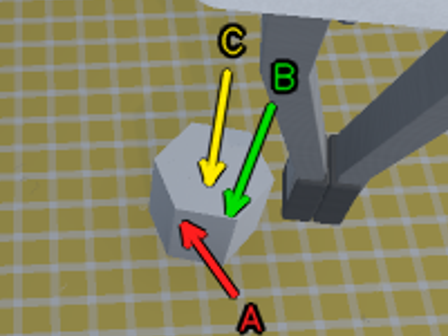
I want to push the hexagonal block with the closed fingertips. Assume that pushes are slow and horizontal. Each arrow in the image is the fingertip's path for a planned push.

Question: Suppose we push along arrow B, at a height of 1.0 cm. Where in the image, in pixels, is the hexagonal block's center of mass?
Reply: (207, 195)

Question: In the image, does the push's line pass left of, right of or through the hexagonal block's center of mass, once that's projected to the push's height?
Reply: Right of it

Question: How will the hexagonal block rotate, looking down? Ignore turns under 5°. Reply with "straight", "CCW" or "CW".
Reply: CW
